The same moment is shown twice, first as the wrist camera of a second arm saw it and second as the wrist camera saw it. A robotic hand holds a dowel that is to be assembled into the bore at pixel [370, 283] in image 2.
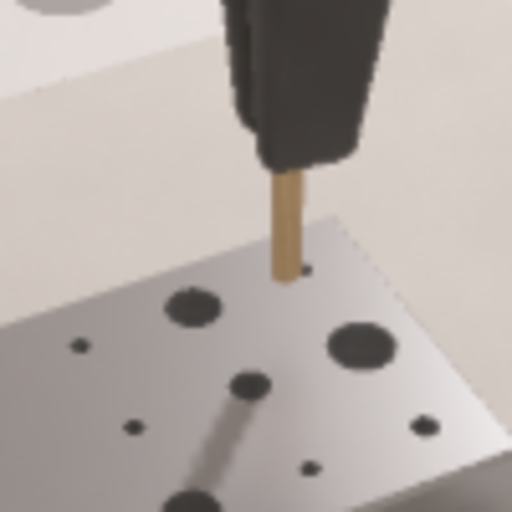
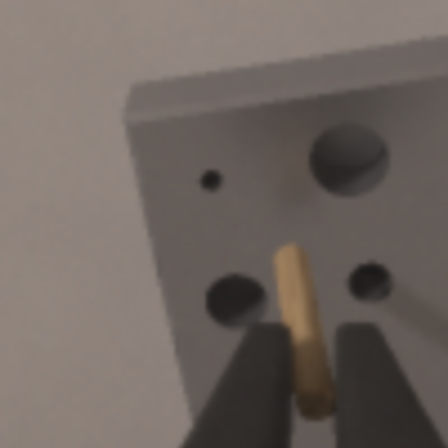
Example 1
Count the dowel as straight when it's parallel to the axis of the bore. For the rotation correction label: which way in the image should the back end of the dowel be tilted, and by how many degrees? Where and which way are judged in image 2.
Left, 5°
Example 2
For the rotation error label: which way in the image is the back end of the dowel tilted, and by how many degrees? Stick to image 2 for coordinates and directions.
Right, 5°
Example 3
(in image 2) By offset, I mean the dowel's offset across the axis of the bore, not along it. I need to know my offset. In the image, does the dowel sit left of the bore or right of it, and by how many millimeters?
Left of it, 9.8 mm
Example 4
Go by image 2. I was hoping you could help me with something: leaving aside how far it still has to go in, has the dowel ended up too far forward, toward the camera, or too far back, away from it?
forward
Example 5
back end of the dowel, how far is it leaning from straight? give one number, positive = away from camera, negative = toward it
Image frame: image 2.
+2°
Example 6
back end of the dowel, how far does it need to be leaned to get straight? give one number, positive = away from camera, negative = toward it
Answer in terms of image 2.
-2°
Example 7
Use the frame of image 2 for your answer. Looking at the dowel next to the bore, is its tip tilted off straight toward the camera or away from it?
Its tip is tilted off toward the camera.
